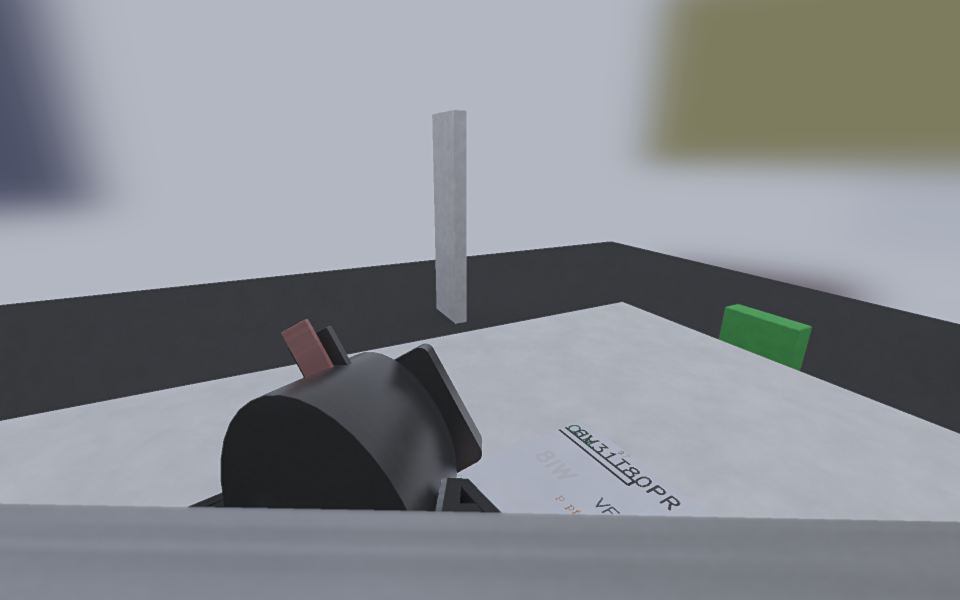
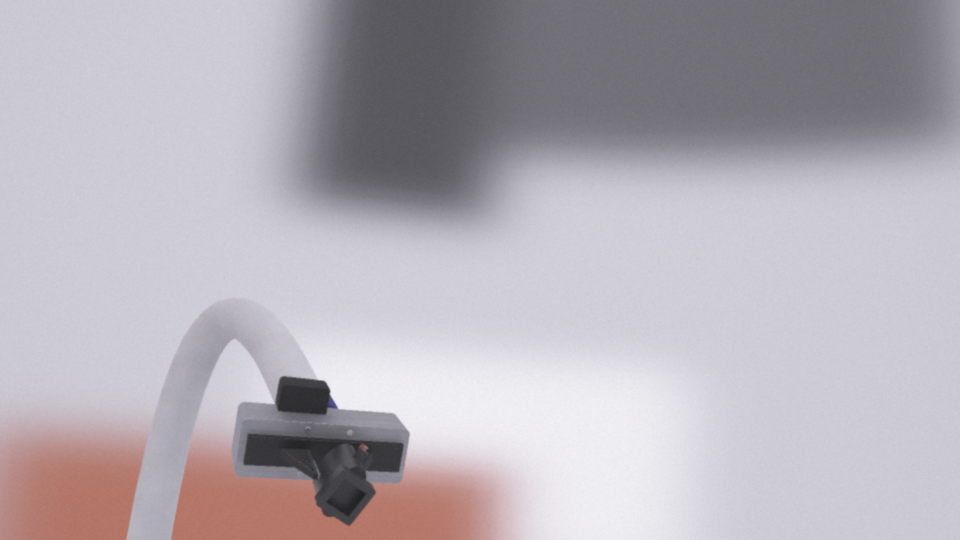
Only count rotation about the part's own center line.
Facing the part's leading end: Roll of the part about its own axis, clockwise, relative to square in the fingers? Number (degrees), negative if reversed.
30

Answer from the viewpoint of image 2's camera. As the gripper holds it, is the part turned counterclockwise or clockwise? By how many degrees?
30° clockwise

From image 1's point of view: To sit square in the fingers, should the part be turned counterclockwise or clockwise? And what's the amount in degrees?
30° clockwise
